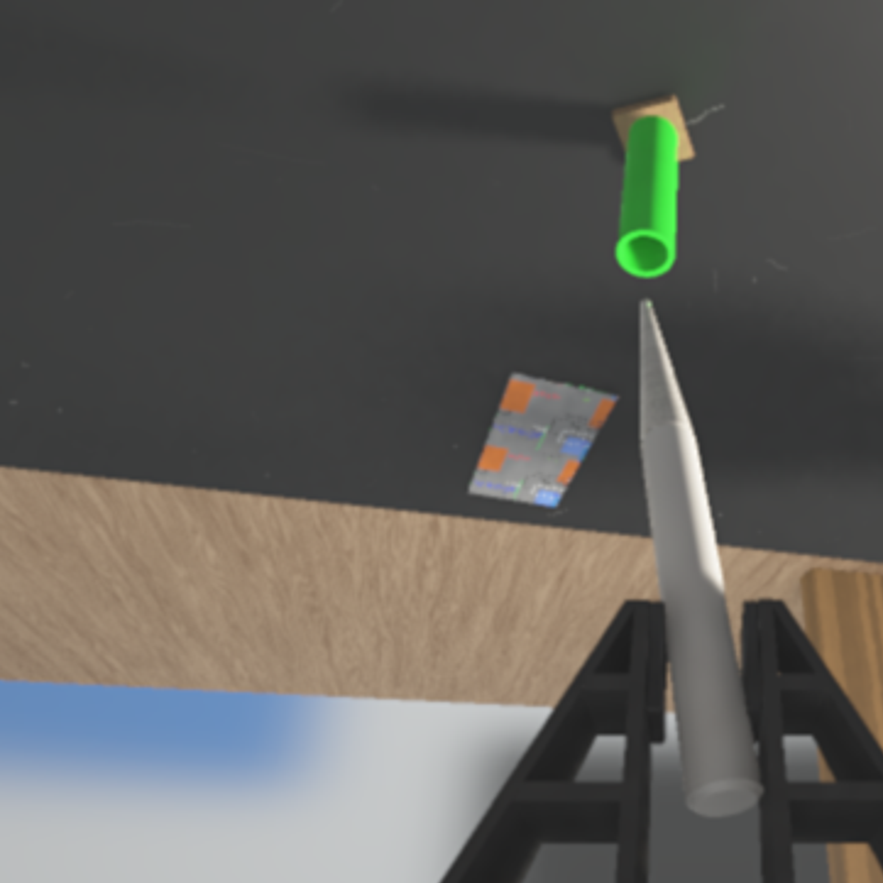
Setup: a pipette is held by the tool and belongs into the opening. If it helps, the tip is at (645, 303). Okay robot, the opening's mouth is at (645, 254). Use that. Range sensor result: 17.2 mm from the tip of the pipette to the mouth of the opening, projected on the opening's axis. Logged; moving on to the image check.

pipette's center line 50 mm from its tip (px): (668, 446)
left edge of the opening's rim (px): (622, 252)
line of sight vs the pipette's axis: 34°
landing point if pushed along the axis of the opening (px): (647, 257)

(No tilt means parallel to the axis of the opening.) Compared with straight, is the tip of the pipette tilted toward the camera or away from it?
The tip is tilted 9° away from the camera.

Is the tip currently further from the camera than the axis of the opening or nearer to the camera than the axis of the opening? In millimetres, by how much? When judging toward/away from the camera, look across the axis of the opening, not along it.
further, 0.9 mm

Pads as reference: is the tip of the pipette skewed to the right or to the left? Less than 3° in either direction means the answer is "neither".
left

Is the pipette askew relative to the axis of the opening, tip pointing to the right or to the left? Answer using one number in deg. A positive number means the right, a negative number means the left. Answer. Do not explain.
-7

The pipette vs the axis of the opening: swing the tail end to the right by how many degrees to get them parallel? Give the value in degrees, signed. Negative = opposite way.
-7
